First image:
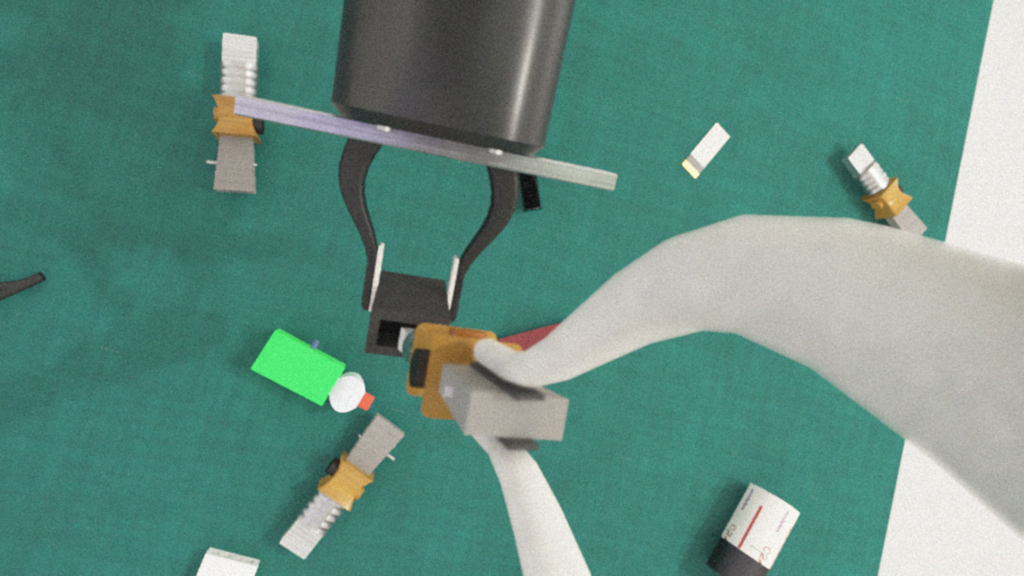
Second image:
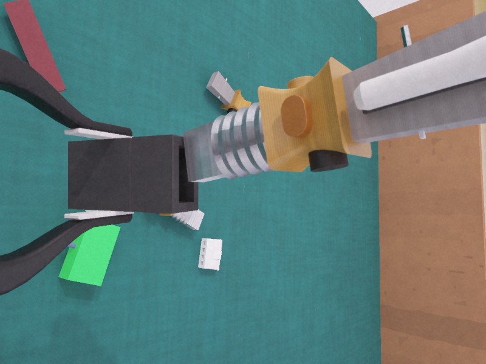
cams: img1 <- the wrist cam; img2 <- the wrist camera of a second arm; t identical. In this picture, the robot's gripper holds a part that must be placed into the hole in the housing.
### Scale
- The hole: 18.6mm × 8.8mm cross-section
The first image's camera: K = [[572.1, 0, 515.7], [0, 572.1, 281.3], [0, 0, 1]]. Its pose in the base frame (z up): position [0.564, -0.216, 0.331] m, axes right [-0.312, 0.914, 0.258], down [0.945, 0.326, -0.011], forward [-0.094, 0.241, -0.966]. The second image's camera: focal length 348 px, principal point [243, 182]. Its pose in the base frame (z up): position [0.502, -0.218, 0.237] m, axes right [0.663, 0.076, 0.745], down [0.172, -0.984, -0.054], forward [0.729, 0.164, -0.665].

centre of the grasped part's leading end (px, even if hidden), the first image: [424, 340]
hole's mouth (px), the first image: [407, 336]
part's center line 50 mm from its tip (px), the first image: [468, 376]
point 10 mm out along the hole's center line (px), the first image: [406, 348]
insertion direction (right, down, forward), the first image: [-0.15, -0.27, 0.95]
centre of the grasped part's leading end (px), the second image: [192, 158]
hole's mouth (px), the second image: [186, 174]
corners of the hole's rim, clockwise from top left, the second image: [178, 145], [193, 147], [193, 201], [178, 203]
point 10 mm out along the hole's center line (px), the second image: [213, 174]
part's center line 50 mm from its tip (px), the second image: [336, 115]
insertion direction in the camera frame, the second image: [-0.91, 0.00, 0.42]
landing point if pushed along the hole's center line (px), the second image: [186, 158]
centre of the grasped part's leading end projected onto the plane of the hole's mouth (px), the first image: [424, 337]
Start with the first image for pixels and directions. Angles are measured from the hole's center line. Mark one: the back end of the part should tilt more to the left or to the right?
left
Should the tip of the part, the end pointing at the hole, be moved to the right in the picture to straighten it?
Yes
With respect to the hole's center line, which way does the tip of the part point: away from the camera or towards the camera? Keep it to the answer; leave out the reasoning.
away
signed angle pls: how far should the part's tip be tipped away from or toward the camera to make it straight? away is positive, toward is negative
-12°
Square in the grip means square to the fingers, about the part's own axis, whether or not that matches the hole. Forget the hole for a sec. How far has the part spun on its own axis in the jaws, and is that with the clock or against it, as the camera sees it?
3 degrees with the clock
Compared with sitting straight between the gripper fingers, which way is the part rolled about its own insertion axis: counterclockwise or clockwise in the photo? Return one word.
clockwise
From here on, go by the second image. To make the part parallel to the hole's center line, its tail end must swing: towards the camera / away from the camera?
away
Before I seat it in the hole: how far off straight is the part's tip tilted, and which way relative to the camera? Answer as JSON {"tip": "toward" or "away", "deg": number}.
{"tip": "away", "deg": 13}
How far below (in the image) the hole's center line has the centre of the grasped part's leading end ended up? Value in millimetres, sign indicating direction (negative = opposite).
-5
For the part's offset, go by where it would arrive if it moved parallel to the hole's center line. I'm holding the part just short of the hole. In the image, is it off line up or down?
up
